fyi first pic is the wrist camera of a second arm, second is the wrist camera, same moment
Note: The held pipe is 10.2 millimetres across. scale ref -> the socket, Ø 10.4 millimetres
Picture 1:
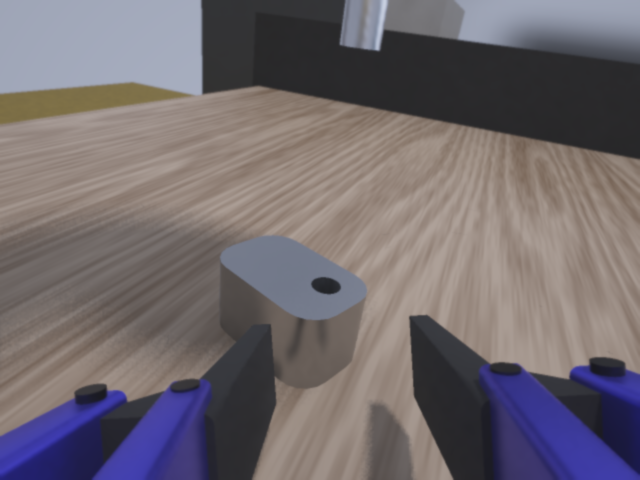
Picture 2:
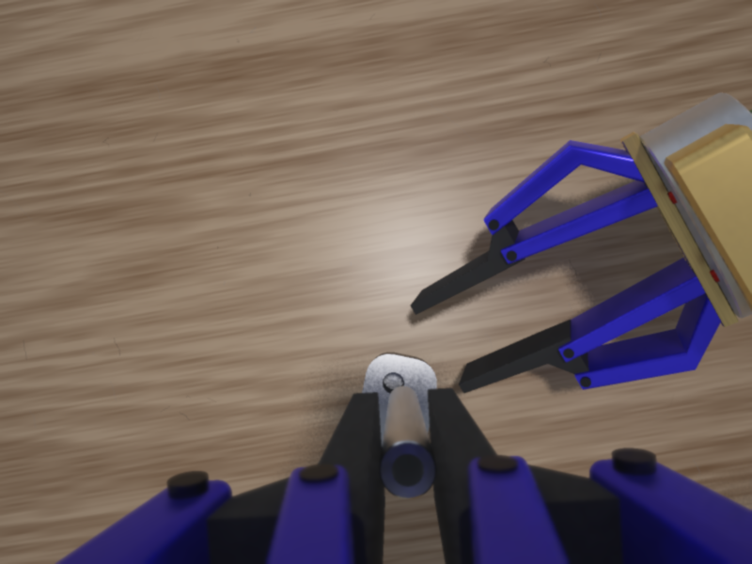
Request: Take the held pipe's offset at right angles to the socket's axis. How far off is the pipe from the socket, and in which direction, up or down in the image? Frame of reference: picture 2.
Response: 1.2 mm up

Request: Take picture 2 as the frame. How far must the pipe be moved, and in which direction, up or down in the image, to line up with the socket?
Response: 1.2 mm down

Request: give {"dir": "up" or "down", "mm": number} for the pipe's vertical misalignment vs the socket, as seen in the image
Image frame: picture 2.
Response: {"dir": "up", "mm": 1.2}

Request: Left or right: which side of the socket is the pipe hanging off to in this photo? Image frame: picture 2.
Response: right

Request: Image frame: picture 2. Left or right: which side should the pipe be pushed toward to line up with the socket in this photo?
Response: left

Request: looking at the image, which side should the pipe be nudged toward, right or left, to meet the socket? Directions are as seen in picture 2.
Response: left
